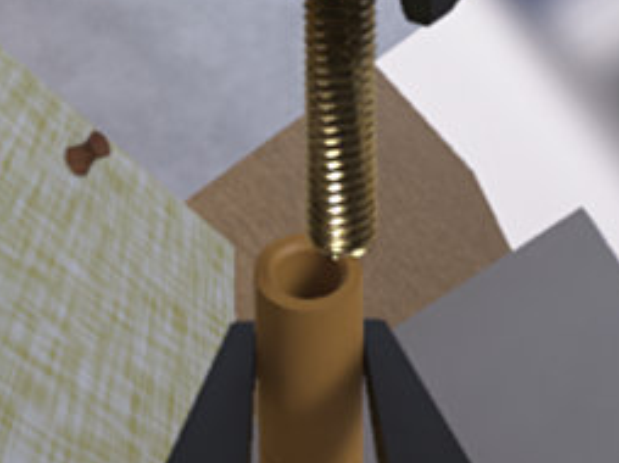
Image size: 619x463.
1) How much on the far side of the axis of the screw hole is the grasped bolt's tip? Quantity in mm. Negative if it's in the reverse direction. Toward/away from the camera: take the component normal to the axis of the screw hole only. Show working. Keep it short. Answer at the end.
Tip at (341, 236), screw hole at (308, 268)
Gap along the axis ≈ 13.1 mm
Pushed straight in, it lands at (341, 320)
Its miss has a component of 50.6 px nearer to the camera
Scale that way ≈ 5.01 px/mm
Offset = 50.6 / 5.01 = 10.1 mm
So: -10.1
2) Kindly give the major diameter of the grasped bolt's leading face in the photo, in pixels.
69
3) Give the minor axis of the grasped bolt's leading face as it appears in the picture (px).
45
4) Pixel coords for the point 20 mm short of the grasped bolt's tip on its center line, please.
(340, 101)
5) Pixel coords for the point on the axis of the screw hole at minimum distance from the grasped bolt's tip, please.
(307, 192)
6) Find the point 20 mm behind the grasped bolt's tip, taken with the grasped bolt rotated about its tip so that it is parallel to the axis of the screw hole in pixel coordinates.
(340, 101)
